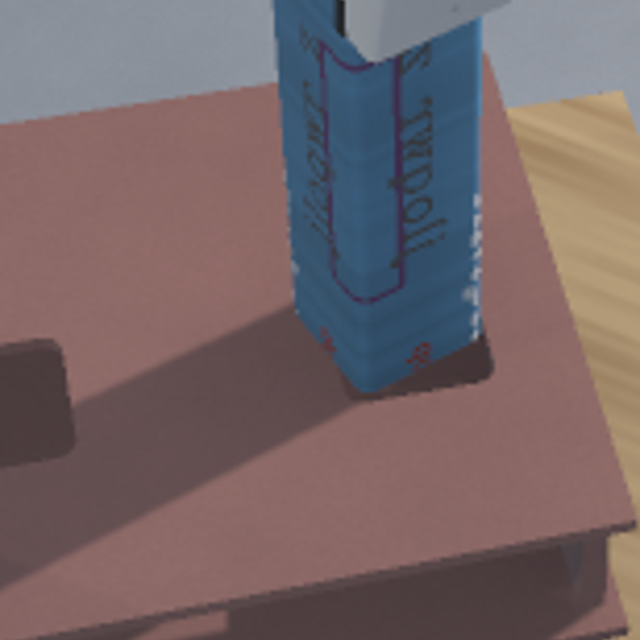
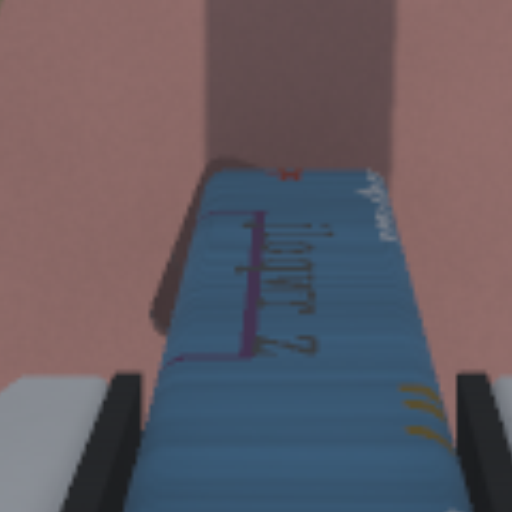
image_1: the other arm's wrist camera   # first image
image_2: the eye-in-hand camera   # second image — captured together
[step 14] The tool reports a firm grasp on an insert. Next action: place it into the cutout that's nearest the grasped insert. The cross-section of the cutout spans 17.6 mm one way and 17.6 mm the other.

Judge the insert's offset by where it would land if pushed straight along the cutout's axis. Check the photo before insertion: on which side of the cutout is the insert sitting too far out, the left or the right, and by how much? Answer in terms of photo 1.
The left, 2.4 mm

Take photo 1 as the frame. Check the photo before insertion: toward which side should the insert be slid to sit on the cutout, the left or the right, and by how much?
The right, 2.4 mm

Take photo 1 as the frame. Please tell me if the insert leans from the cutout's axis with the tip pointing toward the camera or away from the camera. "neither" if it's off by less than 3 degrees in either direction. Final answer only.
neither

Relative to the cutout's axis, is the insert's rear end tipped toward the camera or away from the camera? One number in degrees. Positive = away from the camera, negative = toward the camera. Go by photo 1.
1

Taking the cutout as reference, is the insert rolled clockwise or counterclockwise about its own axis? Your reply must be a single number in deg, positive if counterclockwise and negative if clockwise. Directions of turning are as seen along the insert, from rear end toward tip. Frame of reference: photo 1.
21

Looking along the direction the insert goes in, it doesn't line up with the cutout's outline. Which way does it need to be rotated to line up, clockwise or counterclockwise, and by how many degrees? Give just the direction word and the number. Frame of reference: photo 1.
clockwise 21

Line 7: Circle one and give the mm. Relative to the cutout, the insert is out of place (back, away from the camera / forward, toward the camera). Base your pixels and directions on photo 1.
Back, away from the camera, 1.7 mm
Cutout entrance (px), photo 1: [408, 334]
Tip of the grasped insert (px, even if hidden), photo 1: [386, 322]
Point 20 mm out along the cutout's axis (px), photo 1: [406, 221]
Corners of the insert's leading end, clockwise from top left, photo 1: [293, 308], [407, 252], [480, 336], [365, 395]
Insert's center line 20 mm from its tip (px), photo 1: [383, 207]
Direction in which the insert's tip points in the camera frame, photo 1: [-0.05, 0.70, 0.71]
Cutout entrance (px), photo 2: [266, 273]
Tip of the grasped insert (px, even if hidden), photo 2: [295, 260]
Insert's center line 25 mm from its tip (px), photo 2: [296, 348]
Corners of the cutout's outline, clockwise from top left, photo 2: [211, 148], [390, 217], [321, 398], [142, 329]
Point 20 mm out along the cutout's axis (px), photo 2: [258, 341]
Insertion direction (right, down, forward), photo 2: [0.00, 0.00, 1.00]
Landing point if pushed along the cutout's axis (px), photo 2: [295, 260]
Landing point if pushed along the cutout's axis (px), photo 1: [386, 323]

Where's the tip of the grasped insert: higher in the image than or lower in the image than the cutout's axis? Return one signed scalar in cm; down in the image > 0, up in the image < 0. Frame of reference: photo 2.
-0.12

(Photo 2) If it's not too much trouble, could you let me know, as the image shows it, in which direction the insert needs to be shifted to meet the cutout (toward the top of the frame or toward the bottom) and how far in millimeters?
Toward the bottom of the frame, 1.2 mm
